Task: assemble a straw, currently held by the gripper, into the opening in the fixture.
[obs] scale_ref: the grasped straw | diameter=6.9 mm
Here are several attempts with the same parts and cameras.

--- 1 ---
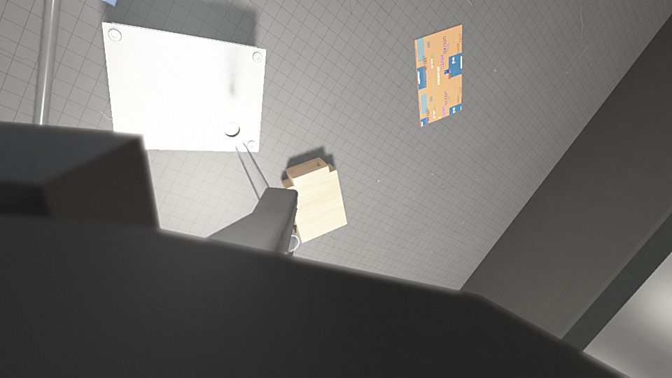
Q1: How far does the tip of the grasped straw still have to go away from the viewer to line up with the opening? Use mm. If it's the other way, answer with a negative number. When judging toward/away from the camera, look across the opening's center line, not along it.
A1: 0

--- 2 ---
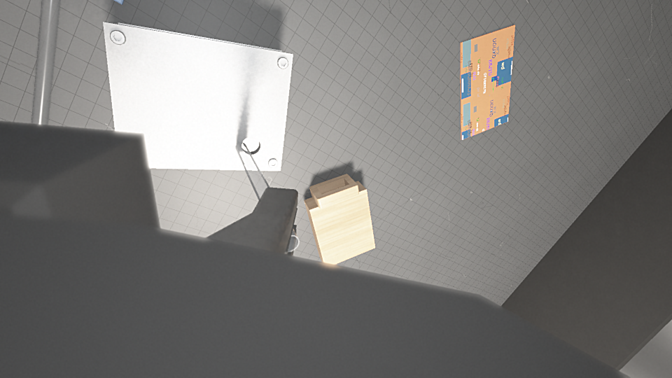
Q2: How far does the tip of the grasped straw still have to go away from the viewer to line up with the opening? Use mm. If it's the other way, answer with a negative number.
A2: +1

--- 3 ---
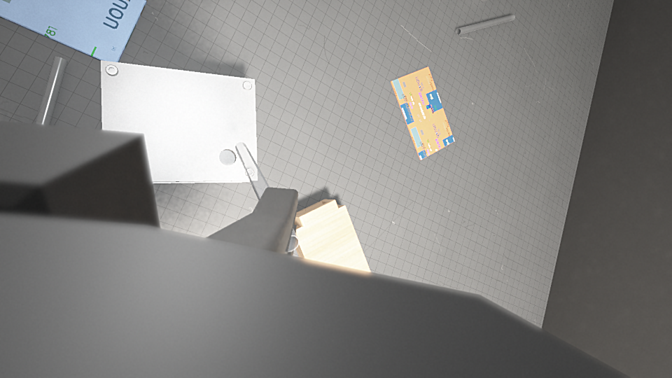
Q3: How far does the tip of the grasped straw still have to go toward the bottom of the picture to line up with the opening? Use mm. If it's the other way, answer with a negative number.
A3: +3

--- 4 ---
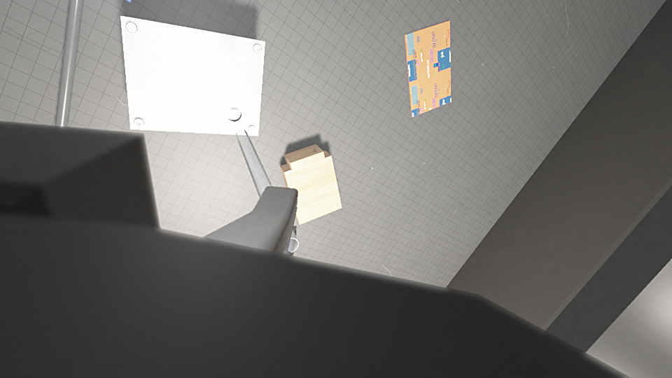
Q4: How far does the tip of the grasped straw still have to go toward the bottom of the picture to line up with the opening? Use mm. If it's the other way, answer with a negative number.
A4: +4

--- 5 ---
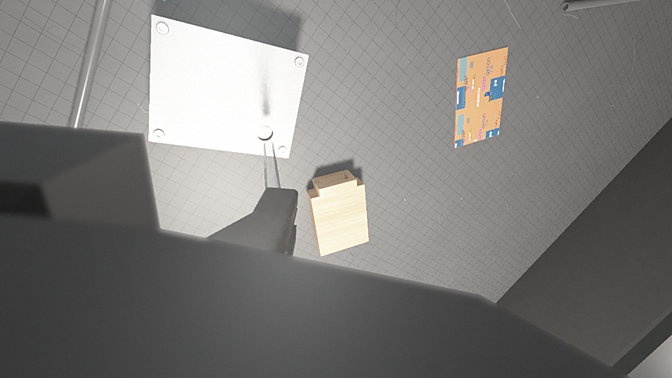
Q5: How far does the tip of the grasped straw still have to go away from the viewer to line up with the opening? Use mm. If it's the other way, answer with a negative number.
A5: -1

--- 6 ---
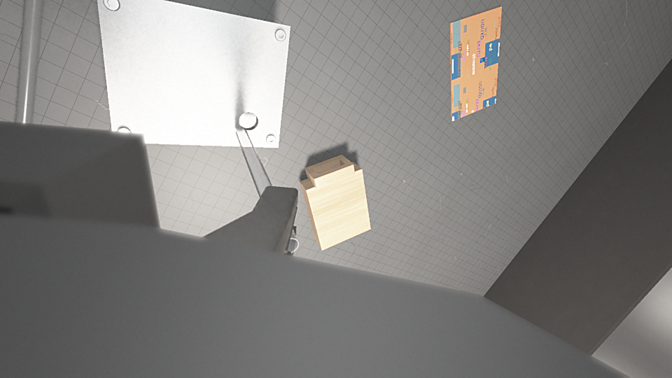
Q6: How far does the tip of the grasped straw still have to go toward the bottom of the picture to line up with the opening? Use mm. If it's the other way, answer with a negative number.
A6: -5
